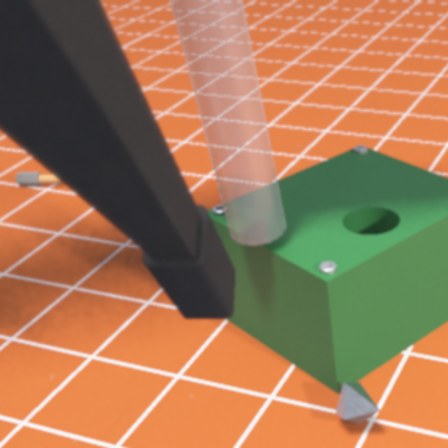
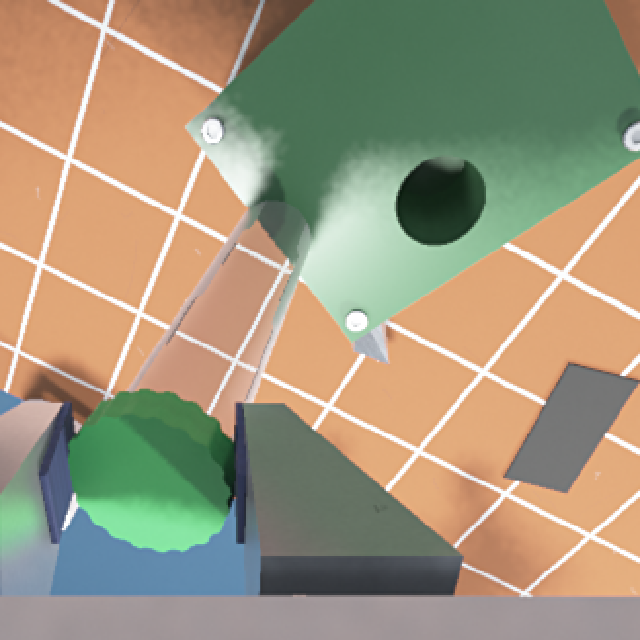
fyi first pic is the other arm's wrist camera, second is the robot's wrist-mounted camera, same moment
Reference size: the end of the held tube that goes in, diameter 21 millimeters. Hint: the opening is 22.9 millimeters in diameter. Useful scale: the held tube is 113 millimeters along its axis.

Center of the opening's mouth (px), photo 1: (371, 220)
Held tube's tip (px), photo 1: (259, 232)
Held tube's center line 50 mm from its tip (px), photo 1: (228, 98)
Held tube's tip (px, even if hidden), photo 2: (273, 238)
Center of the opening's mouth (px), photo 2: (439, 202)
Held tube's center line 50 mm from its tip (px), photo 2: (235, 313)
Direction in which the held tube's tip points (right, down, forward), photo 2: [0.24, -0.59, 0.77]
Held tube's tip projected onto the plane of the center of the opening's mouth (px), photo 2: (275, 234)
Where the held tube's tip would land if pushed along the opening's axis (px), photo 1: (260, 241)

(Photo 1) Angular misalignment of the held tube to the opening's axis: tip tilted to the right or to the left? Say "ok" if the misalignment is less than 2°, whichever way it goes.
Right

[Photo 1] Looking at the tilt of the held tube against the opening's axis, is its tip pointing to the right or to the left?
Right

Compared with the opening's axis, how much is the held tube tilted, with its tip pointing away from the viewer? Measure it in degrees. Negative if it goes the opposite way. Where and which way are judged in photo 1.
1

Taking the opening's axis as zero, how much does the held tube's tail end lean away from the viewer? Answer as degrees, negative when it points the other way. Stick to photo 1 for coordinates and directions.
-1

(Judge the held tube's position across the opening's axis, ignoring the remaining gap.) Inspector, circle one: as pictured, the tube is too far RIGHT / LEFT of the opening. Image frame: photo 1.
Left

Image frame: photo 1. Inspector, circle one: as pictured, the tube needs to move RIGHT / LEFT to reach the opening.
Right

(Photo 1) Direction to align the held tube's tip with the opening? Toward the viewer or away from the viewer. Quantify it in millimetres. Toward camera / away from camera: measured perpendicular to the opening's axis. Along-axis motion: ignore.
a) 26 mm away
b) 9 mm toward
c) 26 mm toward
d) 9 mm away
d

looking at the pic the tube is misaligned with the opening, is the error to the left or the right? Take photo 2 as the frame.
to the left

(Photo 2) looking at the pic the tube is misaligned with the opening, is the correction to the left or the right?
to the right
